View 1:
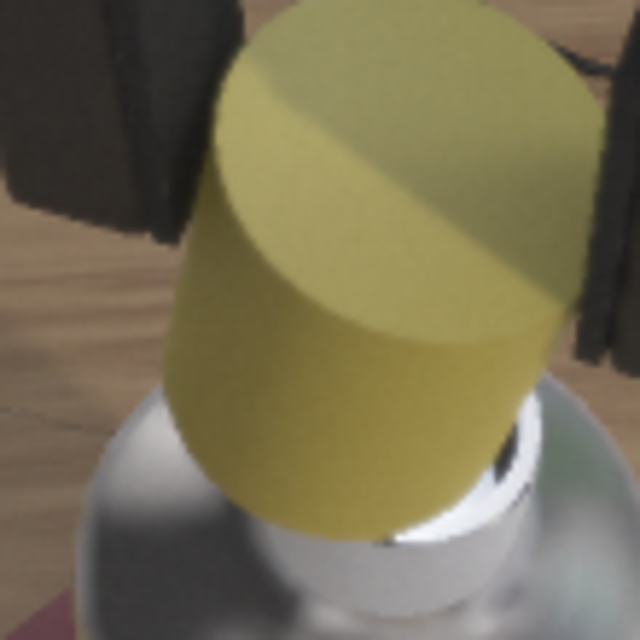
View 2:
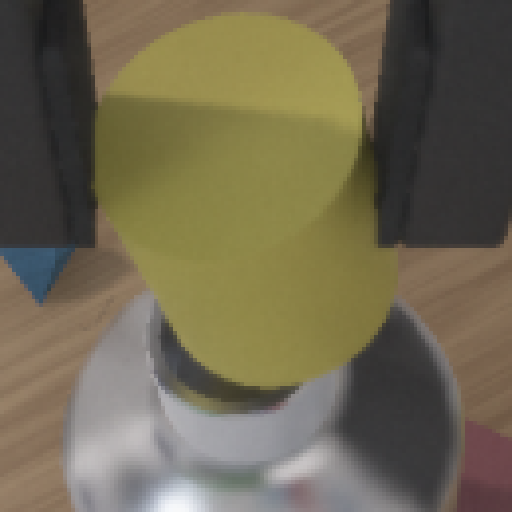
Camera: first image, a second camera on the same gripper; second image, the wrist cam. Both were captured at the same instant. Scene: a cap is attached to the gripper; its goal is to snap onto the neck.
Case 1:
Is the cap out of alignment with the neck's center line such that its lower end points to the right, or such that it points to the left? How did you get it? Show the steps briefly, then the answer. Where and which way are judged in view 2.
Lower end at (281, 279)
20 mm back along its center line: (240, 178)
If it were straight, that would be at (264, 171)
The difference has a component of 25.0 px to the left
At about 10.63 px/mm, that's 25.0 / 10.63 = 2.4 mm
Its top leans asin(2.4 / 20) = 7° that way, so its lower end points to the right
Answer: Right
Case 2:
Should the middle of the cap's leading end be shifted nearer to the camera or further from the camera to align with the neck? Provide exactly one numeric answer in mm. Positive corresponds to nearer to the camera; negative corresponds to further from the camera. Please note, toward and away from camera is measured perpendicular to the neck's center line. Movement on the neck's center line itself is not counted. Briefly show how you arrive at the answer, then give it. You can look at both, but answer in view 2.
View 2: lower end at (281, 279), neck at (237, 331)
View 1: lower end at (335, 384), neck at (407, 419)
Let g be the gap along the axis, d the offset away from view 2's camera, and s the offset to the right in view 2
s ≈ 5.7 mm
In view 2 it looks 4.3 mm out along the axis: 0.48 g + 0.88 d - 0.03 s = 4.3
In view 1 it looks 1.3 mm out along the axis: 0.5 g - 0.86 d - 0.03 s = 1.3
Solving: g = 6.0 mm, d = 1.8 mm
Answer: 1.8
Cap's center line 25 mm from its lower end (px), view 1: (414, 181)
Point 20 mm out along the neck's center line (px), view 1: (441, 269)
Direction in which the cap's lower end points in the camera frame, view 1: [-0.23, 0.31, 0.92]
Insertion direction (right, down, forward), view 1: [-0.11, 0.33, 0.94]
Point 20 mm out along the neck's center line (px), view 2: (215, 233)
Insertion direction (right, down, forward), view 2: [0.11, 0.31, 0.95]
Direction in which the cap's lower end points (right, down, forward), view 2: [0.22, 0.27, 0.94]
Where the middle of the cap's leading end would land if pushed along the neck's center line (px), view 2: (285, 307)
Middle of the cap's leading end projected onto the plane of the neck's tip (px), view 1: (329, 425)
